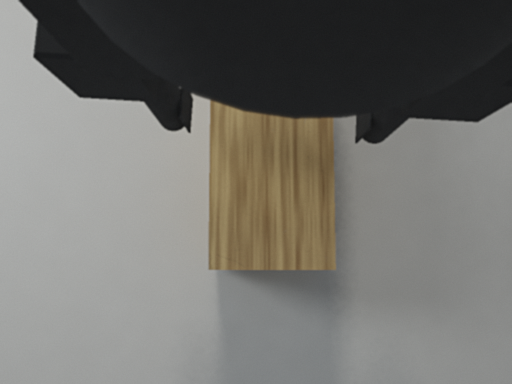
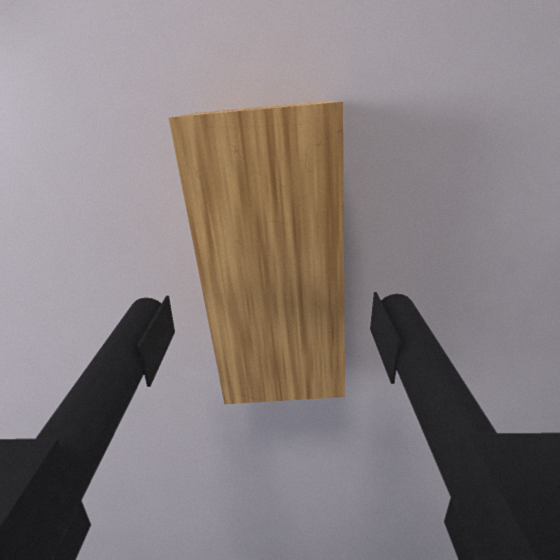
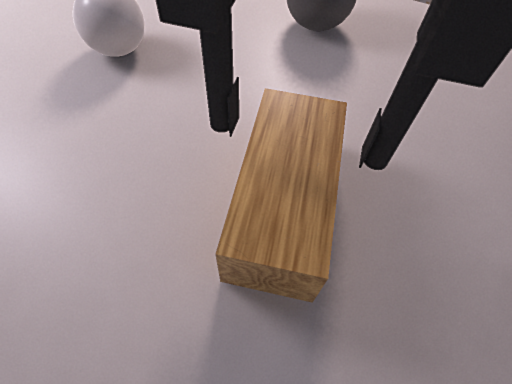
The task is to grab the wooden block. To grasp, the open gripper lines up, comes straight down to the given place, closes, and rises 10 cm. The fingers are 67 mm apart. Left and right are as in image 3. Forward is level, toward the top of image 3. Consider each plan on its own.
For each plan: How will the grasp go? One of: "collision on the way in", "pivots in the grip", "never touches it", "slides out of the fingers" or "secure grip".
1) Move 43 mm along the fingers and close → secure grip
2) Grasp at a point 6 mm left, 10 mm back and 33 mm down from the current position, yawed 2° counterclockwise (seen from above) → secure grip
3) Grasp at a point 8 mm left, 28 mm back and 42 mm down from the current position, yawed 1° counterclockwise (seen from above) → secure grip
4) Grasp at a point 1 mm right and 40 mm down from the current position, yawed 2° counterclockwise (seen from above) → secure grip
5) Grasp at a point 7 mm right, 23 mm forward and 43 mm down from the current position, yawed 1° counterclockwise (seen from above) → secure grip
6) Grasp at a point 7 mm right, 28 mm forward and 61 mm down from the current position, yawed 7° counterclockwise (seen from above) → secure grip
